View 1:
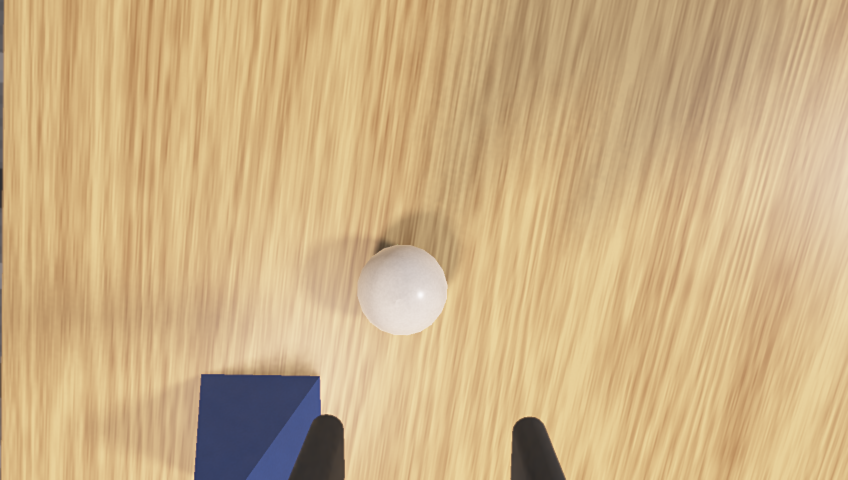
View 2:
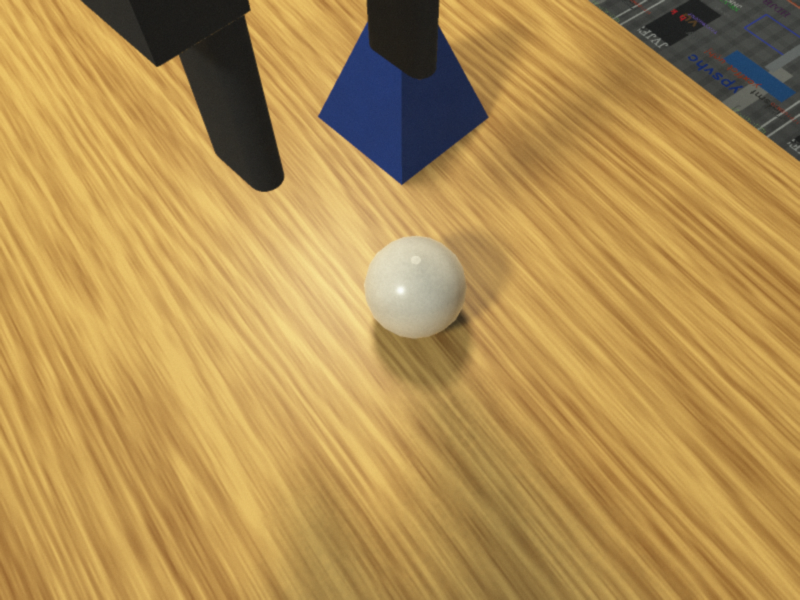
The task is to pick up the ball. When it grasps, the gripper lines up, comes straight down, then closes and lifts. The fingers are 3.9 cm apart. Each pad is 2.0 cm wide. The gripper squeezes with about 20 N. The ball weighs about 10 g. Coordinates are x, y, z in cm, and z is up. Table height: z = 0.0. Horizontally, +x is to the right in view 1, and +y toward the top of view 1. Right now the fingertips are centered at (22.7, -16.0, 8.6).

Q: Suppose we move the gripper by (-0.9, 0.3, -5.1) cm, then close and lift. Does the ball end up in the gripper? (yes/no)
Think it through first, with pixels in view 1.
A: Open fingertips: (342, 353) and (461, 355)
Their height above the table: 3.6 cm
Way in: clear.
Between the pads: nothing. They close 0.5 cm short of it.
Answer: no
